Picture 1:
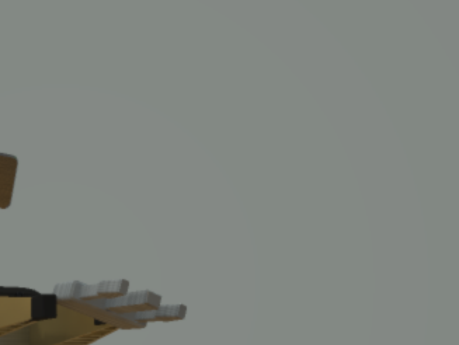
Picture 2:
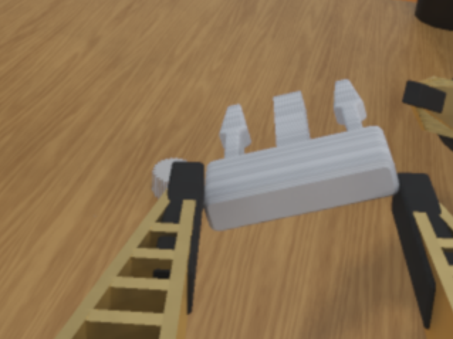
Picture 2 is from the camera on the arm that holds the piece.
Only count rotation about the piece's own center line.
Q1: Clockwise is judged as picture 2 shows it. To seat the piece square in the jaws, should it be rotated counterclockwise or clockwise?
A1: Clockwise
